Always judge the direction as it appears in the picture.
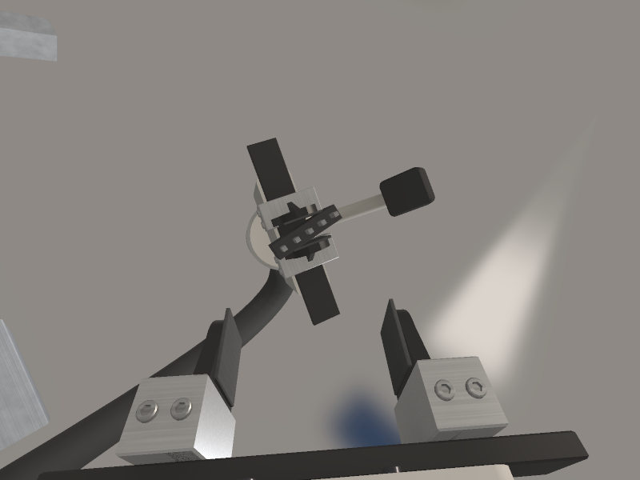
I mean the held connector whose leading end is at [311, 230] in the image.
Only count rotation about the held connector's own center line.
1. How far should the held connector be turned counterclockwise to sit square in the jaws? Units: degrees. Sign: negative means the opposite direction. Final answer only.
-13
